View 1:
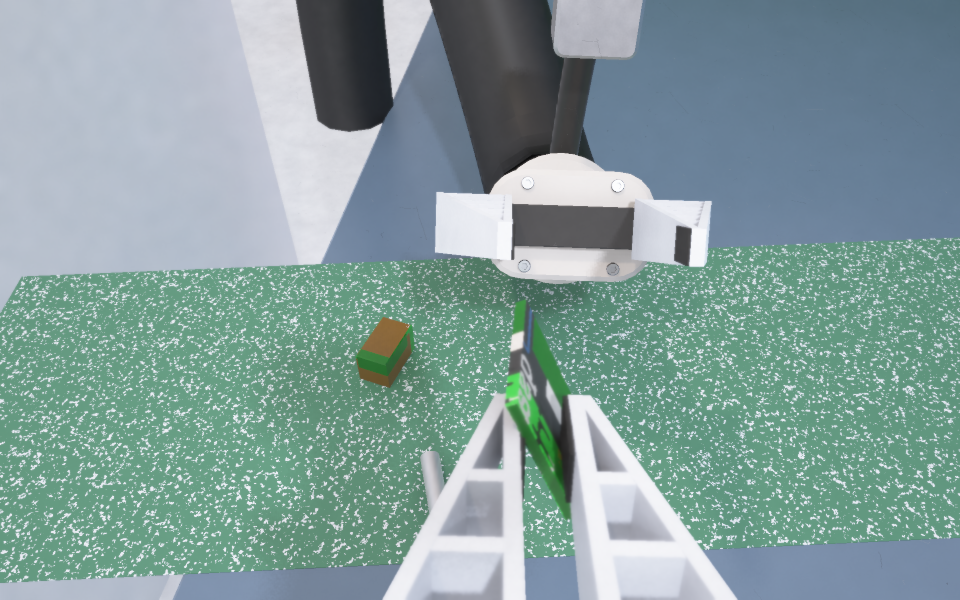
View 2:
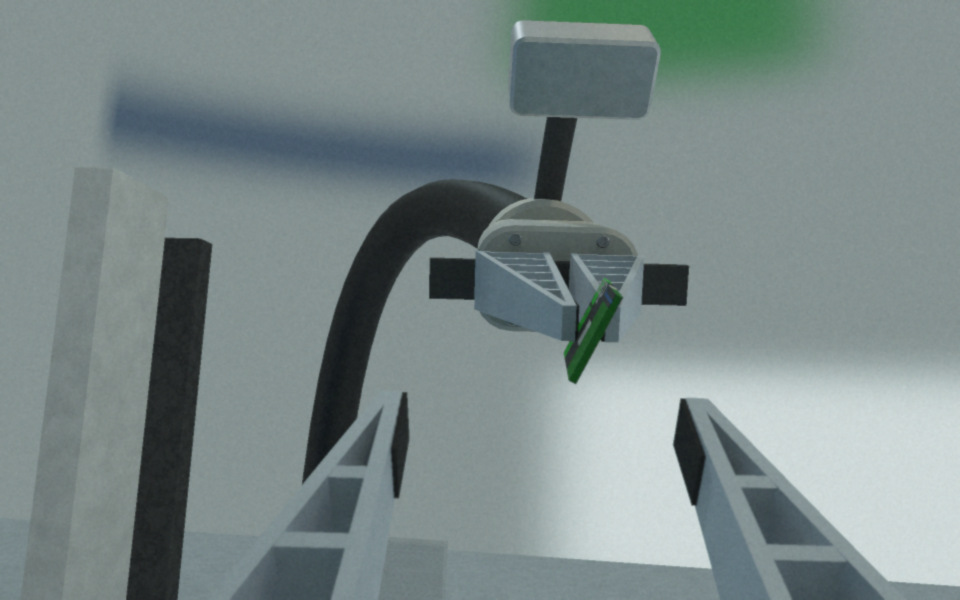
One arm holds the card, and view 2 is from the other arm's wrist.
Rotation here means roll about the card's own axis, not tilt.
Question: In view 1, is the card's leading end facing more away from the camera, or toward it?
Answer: Away
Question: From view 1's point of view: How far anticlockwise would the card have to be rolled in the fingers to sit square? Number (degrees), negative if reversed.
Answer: -25
